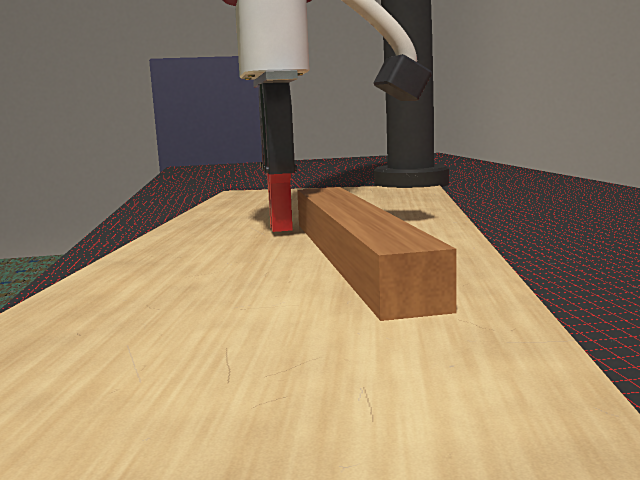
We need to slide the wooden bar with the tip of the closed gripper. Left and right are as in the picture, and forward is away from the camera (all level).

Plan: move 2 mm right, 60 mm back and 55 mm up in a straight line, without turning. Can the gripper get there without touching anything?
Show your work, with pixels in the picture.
Path of the gripper's tip: [281, 228] to [274, 163]
Height above the table: 4 mm to 59 mm
Nothing is in the way.
Answer: Yes.
